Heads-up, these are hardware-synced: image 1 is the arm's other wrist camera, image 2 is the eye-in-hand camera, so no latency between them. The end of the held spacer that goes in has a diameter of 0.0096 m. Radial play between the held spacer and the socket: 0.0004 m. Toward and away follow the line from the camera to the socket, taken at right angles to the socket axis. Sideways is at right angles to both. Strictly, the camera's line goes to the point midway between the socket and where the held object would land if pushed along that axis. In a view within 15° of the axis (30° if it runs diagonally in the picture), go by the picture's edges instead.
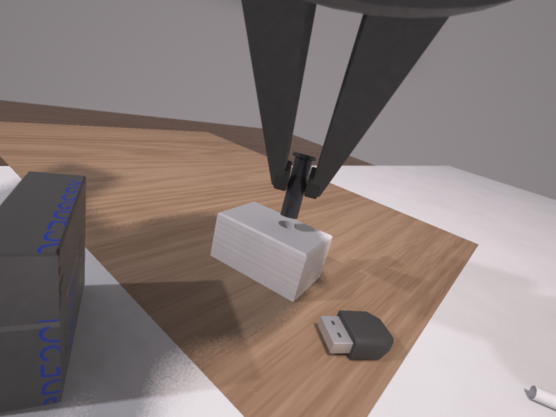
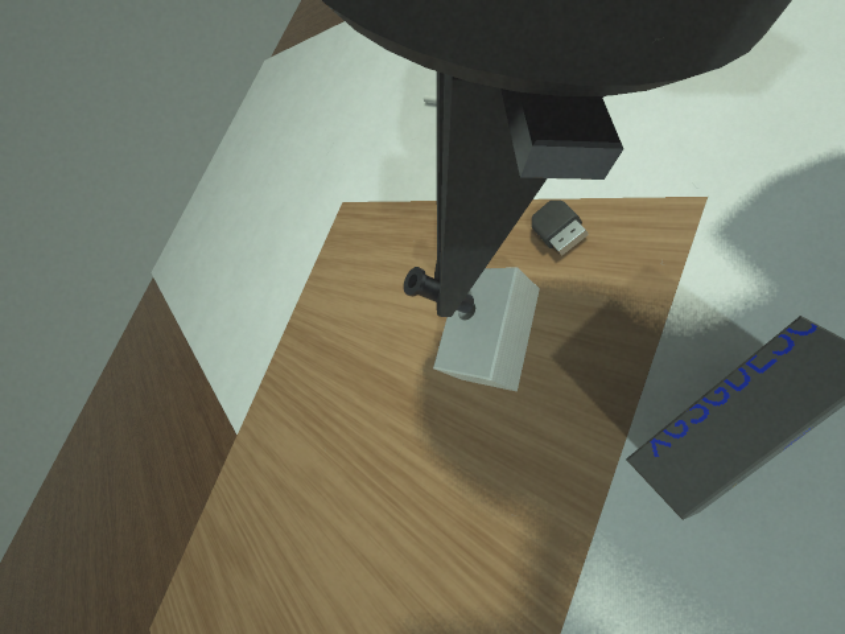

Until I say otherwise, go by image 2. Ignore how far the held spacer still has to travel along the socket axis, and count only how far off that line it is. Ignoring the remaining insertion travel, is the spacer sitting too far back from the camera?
No.

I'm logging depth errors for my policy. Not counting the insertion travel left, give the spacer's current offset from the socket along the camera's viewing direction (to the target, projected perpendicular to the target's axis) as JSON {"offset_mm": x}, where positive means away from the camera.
{"offset_mm": -3.0}

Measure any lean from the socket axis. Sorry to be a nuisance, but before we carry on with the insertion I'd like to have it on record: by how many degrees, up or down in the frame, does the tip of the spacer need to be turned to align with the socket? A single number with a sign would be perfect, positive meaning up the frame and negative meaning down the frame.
-8°

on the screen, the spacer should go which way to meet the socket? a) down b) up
a

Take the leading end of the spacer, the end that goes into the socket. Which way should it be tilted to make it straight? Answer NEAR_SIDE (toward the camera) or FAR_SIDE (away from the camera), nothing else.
FAR_SIDE
